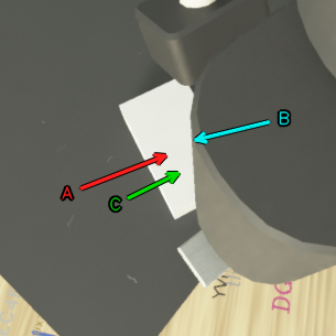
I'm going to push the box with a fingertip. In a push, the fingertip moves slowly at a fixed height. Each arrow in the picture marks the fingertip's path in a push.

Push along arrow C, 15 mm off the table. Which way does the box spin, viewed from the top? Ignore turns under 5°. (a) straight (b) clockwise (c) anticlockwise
c
